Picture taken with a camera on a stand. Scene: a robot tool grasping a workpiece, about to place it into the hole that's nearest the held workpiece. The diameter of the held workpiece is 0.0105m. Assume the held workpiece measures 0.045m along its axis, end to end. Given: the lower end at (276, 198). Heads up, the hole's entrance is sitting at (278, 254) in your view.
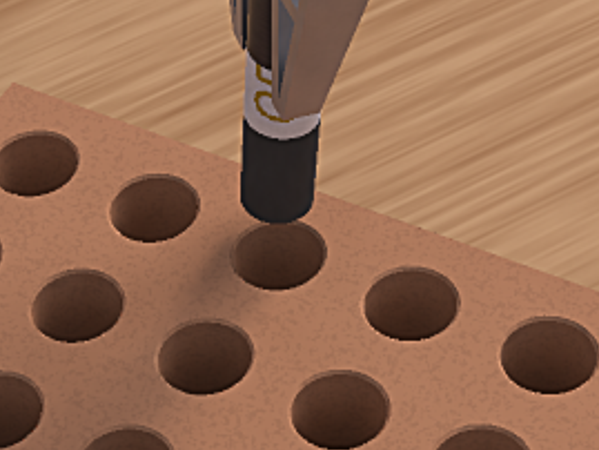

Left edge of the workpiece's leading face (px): (241, 199)
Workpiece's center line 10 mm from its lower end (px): (279, 148)
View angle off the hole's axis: 43°
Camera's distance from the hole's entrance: 29.4 cm
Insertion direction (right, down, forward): [0.07, 0.60, 0.80]
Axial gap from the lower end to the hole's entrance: 5 mm
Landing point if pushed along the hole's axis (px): (278, 223)
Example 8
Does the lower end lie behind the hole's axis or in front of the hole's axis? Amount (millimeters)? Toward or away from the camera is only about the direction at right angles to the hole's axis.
6 mm behind
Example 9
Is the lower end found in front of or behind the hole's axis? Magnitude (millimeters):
6 mm behind
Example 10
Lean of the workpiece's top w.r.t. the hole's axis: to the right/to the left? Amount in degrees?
6° right
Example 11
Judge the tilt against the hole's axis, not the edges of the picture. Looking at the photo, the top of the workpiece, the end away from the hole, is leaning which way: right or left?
right
